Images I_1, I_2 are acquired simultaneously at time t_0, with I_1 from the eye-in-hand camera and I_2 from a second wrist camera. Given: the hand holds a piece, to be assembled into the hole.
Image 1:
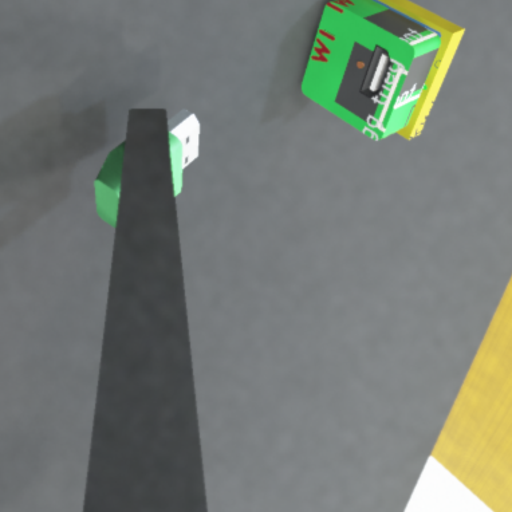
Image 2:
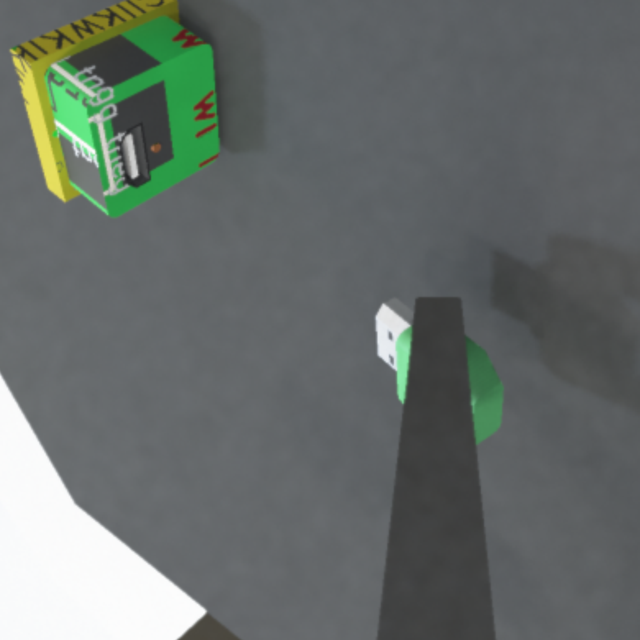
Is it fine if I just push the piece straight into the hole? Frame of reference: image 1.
Not yet. Tilt the piece's rear end 14.4° up in the image, pivoting on its tip. Shift the piece 3.3 mm down in the image and 2.4 mm toward the camera. Then push it straight in.
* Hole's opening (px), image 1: (376, 73)
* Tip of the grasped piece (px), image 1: (191, 135)
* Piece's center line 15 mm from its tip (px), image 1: (147, 171)
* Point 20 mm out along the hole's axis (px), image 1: (331, 92)
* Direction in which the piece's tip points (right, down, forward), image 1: [0.66, -0.52, 0.55]
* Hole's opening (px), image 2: (134, 158)
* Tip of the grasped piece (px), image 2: (386, 330)
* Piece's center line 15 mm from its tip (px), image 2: (439, 374)
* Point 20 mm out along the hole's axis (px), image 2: (200, 209)
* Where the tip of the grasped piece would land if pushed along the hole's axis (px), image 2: (151, 151)
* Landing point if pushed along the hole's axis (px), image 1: (364, 65)
